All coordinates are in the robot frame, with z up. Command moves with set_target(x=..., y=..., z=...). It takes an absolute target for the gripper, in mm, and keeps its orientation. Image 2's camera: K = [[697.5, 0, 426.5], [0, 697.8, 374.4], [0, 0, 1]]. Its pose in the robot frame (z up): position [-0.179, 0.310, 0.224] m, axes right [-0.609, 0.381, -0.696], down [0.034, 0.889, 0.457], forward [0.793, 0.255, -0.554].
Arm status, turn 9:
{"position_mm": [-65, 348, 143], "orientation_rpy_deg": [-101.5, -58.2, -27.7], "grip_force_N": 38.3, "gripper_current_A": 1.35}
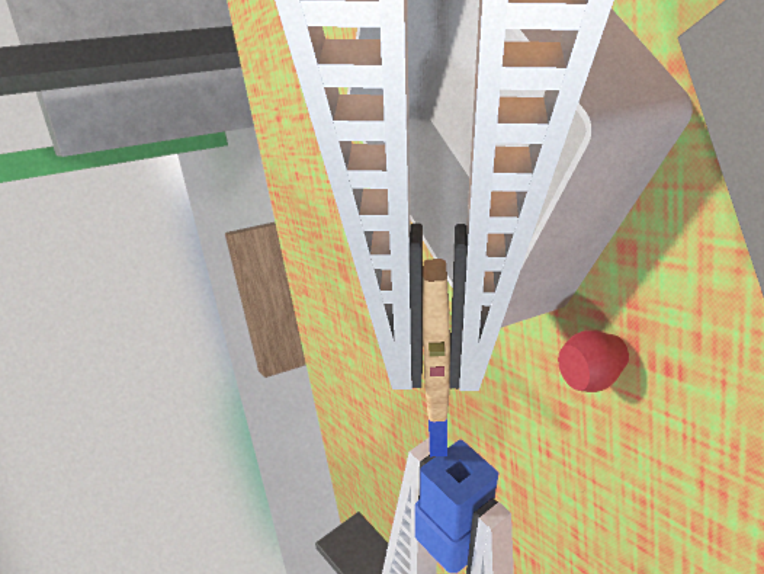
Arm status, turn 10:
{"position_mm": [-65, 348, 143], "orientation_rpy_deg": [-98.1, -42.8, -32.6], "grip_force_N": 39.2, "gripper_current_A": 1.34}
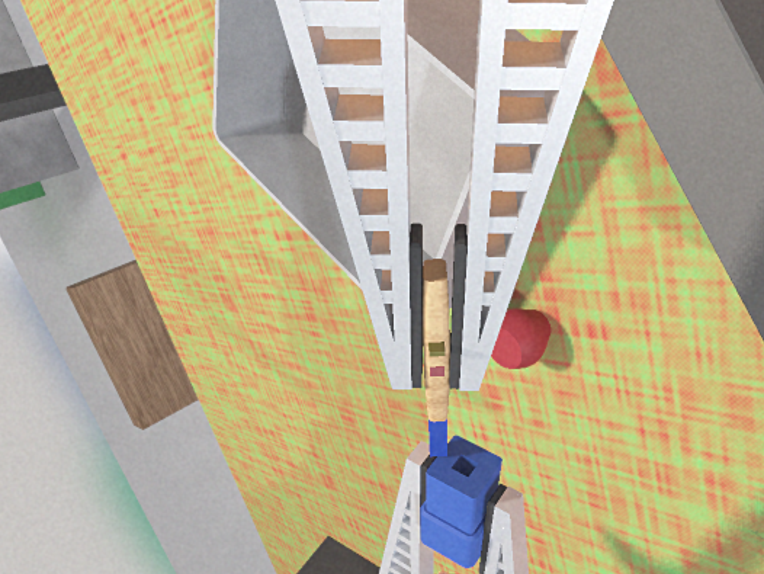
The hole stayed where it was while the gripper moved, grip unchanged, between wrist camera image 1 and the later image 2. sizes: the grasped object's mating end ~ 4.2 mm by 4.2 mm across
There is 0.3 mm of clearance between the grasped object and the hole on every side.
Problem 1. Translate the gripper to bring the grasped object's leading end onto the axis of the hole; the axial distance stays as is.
set_target(x=-71, y=352, z=141)
